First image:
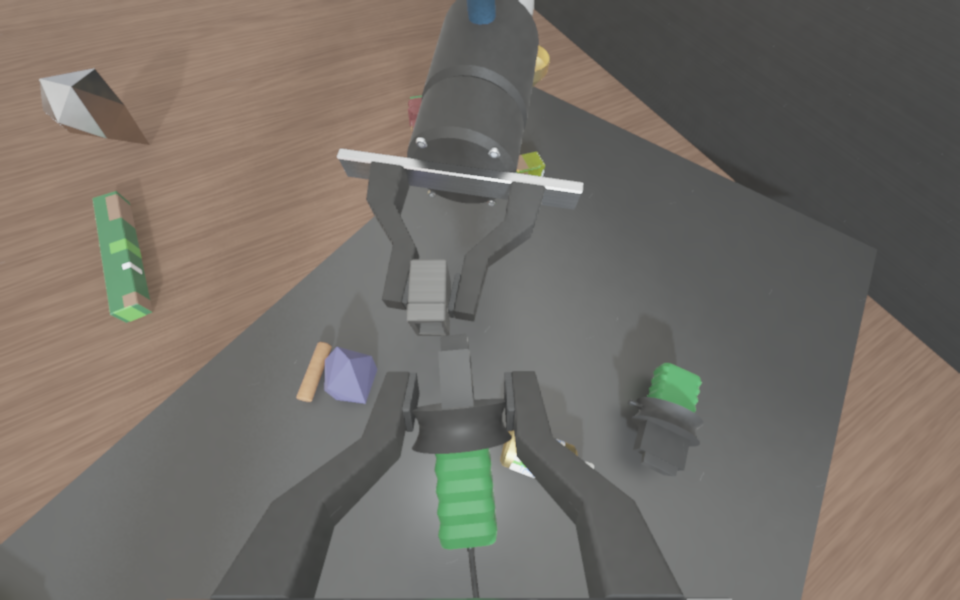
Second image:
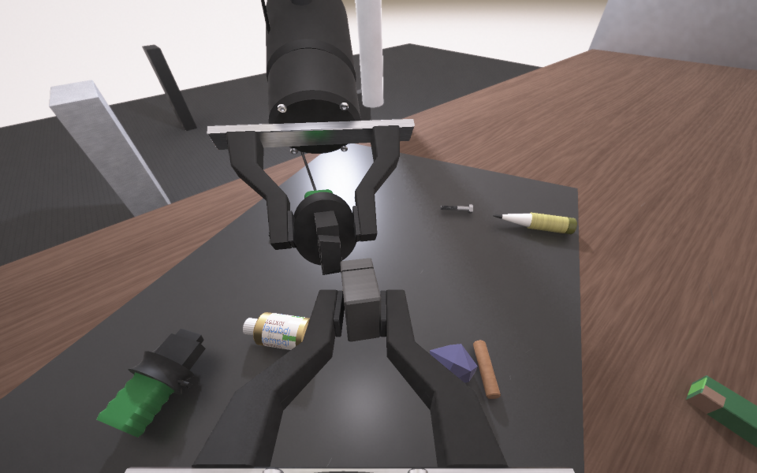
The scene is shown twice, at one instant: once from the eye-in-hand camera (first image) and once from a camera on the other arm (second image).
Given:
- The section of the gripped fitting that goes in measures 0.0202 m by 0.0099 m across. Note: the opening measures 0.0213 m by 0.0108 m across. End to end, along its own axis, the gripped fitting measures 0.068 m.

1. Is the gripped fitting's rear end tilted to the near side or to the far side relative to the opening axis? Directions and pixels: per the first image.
far side
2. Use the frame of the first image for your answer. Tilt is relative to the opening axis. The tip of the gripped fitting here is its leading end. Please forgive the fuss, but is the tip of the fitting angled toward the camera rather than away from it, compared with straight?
Yes
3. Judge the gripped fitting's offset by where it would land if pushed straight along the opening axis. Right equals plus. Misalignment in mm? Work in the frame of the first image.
10.2 mm
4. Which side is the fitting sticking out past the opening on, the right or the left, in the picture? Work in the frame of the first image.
right
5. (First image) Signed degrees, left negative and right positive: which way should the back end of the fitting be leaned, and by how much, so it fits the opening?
-6°
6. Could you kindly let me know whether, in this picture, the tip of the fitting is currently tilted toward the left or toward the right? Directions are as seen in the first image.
The tip is tilted toward the left.
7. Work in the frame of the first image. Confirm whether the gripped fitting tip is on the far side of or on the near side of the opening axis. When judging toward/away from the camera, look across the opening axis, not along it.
near side
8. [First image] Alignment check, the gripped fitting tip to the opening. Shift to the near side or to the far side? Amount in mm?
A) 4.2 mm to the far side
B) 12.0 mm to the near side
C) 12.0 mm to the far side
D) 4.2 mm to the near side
C
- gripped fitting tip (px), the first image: [454, 337]
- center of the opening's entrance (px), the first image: [429, 329]
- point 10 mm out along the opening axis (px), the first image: [428, 352]
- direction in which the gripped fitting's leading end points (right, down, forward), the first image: [-0.09, -0.97, 0.22]
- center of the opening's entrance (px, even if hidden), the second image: [357, 279]
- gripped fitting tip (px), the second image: [331, 256]
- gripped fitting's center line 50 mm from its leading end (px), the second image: [322, 217]
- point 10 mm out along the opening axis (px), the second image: [354, 266]
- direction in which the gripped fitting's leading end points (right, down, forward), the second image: [0.26, 0.44, -0.86]
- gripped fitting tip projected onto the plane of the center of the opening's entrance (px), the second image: [332, 265]
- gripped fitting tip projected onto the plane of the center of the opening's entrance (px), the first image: [455, 322]
